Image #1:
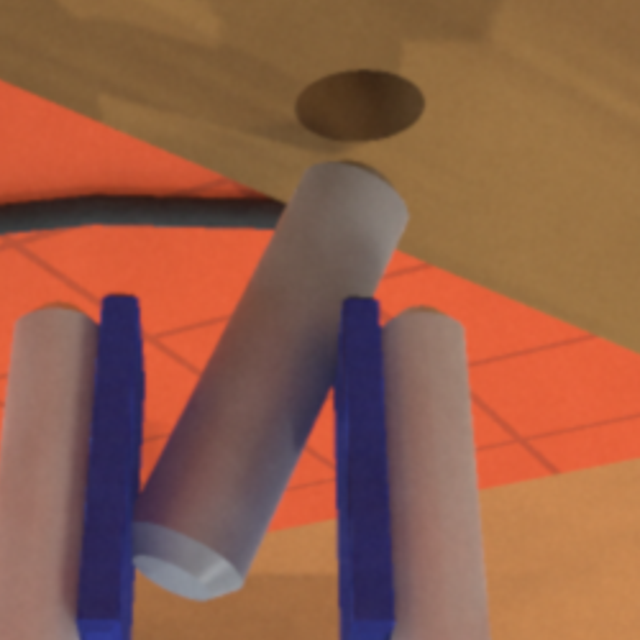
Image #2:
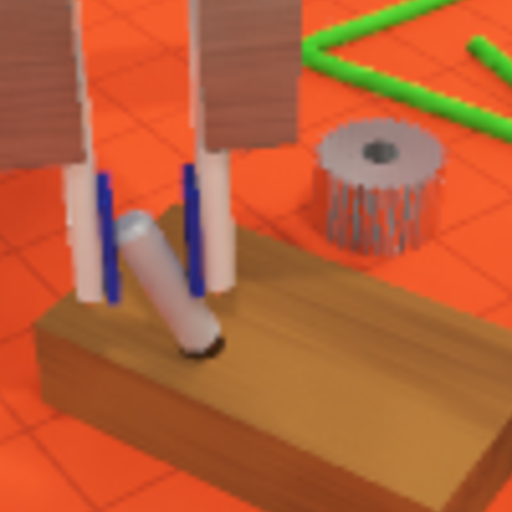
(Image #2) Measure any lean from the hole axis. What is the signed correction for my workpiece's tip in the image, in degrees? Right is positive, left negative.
-24.5°
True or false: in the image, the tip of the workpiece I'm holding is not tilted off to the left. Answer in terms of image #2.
True
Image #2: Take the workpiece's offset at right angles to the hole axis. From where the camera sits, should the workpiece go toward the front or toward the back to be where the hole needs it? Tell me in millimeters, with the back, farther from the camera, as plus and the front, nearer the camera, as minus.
+3.5 mm
